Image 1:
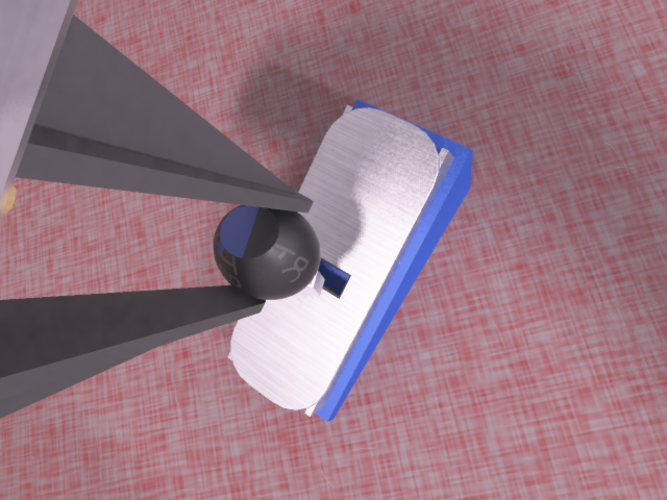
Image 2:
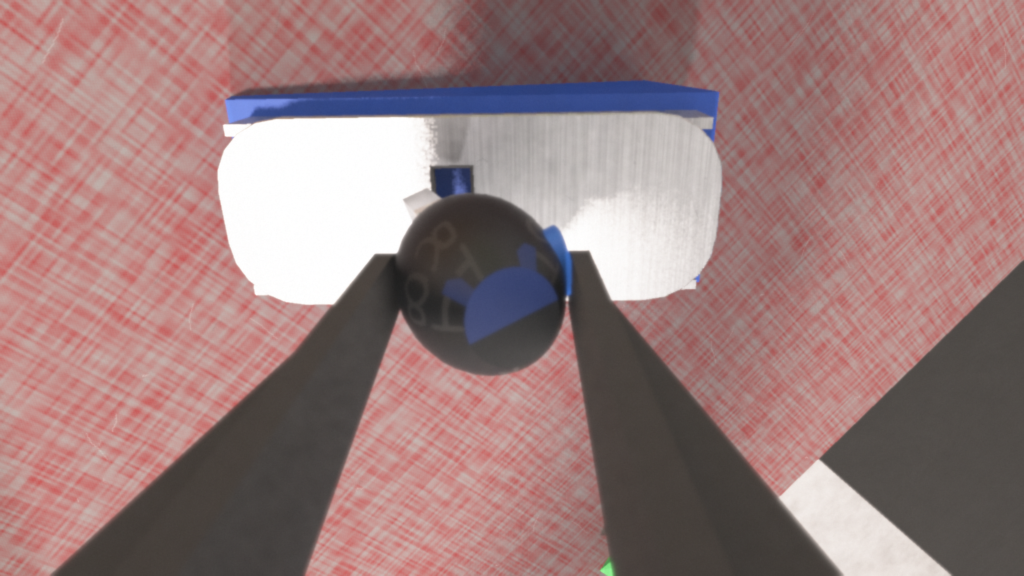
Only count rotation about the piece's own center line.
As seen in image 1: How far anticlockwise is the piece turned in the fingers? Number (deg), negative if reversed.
19

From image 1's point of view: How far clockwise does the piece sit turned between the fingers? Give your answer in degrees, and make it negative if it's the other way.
-19
